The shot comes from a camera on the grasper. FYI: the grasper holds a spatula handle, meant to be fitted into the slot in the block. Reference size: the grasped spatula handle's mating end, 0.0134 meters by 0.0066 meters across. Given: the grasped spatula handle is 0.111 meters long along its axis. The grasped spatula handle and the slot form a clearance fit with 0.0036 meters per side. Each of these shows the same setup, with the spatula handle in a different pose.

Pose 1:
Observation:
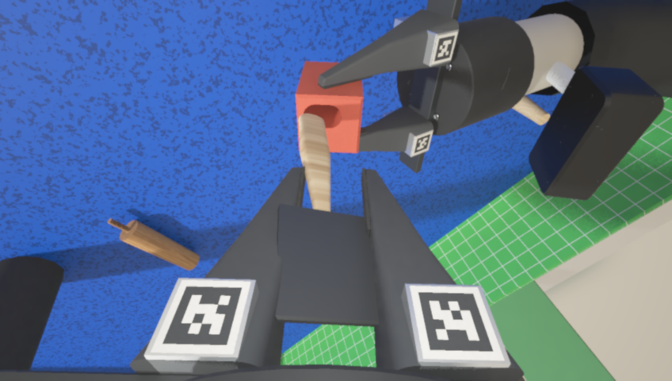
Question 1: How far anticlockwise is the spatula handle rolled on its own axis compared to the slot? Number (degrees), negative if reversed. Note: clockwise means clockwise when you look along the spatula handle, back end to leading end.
-16
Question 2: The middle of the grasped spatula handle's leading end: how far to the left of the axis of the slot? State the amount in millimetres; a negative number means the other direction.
+6
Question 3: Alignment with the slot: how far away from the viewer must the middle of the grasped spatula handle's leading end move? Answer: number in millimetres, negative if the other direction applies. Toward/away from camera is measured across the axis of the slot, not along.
0
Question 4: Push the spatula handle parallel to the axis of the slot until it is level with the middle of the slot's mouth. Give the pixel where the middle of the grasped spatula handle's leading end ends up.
(311, 114)

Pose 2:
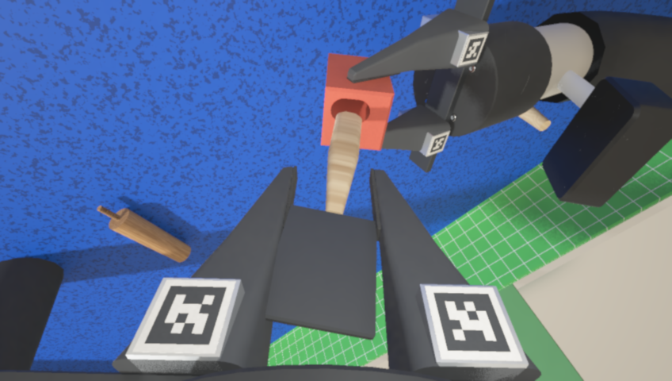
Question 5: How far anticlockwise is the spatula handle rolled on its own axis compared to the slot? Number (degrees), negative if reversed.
-4
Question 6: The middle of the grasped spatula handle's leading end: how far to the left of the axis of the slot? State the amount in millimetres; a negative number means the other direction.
+1
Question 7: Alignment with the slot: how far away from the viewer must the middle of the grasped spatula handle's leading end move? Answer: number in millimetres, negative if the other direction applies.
-2
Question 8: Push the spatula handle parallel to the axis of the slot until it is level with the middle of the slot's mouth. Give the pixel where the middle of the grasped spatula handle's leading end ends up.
(349, 114)

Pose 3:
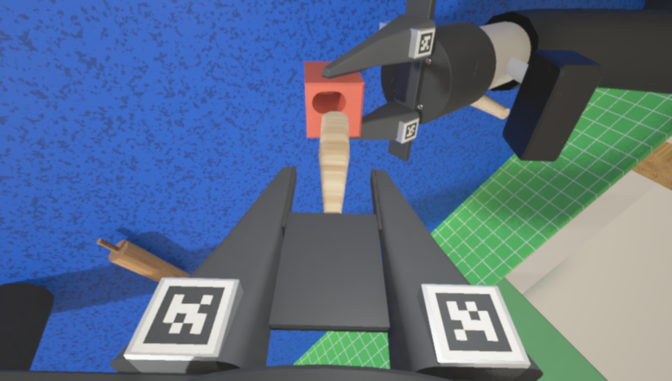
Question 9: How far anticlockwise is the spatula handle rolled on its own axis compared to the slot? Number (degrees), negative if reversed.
0
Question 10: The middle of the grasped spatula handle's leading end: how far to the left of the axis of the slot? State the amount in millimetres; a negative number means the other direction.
-2
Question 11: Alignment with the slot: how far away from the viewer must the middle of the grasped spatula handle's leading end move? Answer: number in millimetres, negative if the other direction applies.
+4
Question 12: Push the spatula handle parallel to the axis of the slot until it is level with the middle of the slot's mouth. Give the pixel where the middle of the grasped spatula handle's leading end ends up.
(330, 95)

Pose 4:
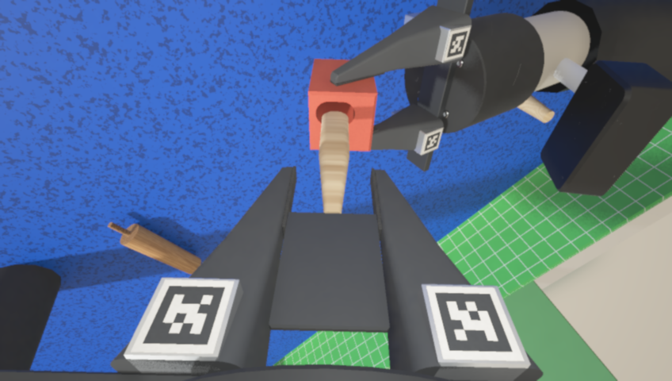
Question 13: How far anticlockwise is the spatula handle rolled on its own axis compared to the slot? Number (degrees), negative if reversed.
0
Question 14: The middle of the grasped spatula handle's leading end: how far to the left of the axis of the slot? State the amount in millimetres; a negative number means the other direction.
0
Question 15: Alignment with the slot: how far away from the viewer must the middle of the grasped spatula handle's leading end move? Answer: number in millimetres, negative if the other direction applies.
0
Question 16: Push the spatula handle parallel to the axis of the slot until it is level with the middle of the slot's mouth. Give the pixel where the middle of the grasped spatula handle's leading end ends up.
(335, 114)

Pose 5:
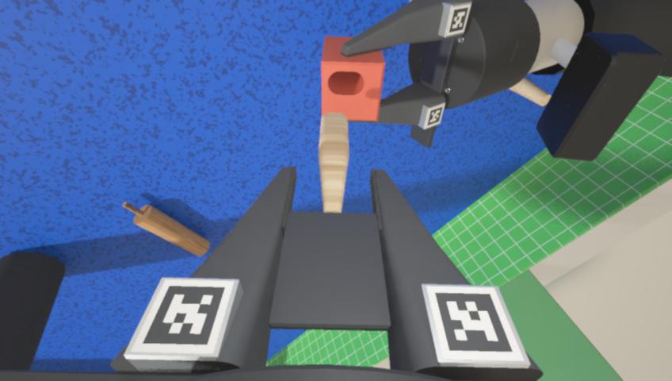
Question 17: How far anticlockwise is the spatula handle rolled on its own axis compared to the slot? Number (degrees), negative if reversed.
0
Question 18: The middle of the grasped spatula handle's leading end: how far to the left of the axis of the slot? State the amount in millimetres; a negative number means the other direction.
+6
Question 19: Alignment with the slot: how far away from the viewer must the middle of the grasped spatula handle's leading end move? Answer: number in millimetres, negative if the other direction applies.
-7
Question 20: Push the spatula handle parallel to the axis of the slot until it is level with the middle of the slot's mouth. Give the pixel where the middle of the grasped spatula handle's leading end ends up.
(335, 95)

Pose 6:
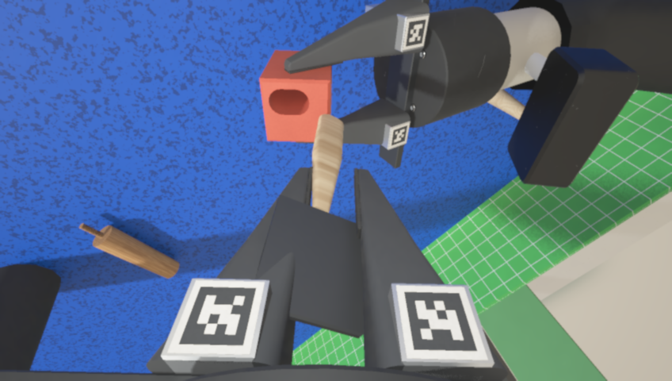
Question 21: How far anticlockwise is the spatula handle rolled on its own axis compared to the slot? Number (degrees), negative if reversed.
-24
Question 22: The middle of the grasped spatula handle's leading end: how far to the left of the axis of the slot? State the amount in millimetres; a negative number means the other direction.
-23
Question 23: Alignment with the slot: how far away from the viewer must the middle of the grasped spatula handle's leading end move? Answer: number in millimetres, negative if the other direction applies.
-4
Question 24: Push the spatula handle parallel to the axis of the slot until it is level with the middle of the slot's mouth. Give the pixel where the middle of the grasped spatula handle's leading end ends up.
(331, 119)

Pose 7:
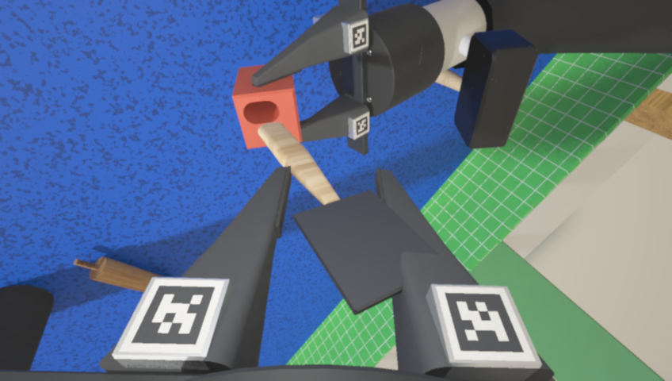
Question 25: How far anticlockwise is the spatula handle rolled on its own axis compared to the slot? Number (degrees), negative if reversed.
-5
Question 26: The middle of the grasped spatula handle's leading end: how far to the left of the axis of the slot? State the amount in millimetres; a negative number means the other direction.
-4
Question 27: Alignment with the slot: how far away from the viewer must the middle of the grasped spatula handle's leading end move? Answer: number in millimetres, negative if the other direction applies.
+5
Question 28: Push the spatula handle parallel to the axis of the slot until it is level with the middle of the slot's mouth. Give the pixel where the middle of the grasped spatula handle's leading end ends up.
(269, 105)

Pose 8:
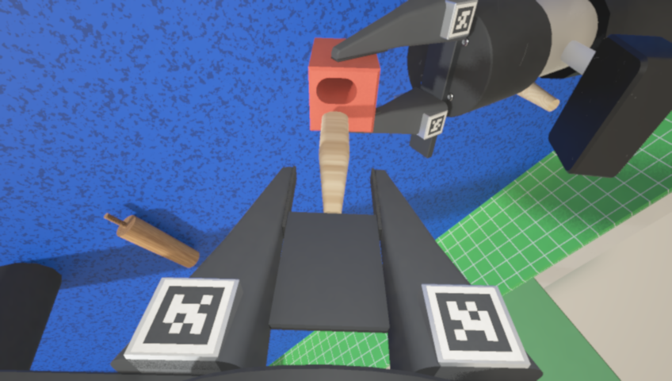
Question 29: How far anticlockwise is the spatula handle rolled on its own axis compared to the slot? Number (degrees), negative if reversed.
-1
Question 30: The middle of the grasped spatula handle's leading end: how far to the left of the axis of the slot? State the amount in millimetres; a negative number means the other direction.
0
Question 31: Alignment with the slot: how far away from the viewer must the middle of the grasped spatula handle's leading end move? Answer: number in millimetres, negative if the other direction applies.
-11
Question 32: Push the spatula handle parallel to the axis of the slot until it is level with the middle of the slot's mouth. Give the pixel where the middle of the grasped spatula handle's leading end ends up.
(335, 112)
